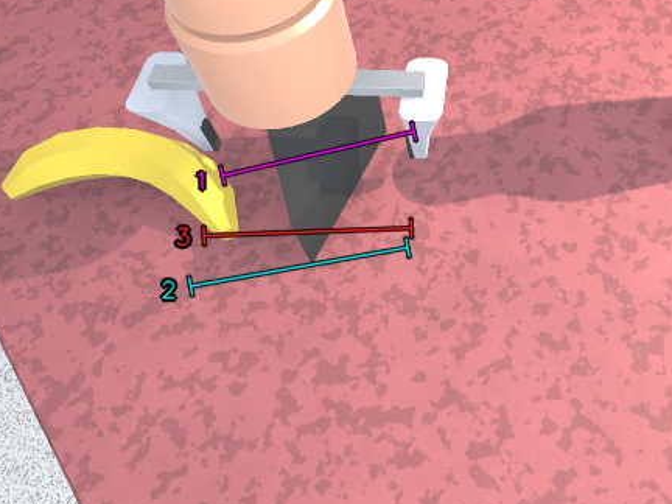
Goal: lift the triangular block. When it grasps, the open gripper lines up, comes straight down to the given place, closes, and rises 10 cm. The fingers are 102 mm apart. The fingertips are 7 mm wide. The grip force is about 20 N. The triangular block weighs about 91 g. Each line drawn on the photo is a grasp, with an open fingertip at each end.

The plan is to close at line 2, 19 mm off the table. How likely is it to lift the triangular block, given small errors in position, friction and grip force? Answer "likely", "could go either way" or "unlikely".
unlikely
